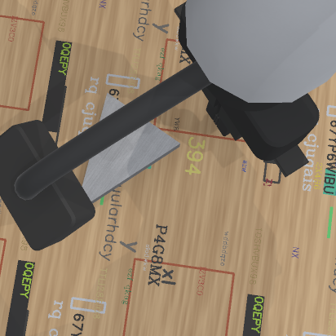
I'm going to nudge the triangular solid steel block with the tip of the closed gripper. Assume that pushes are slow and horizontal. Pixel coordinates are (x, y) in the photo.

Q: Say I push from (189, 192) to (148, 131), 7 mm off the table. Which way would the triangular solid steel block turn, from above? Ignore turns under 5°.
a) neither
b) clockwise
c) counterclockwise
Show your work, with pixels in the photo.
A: In the photo, it goes mostly up.
The center of mass is at (121, 150).
The push's line passes right of the center of mass.
Pushing up, right of the center of mass, turns it counterclockwise.
Answer: c
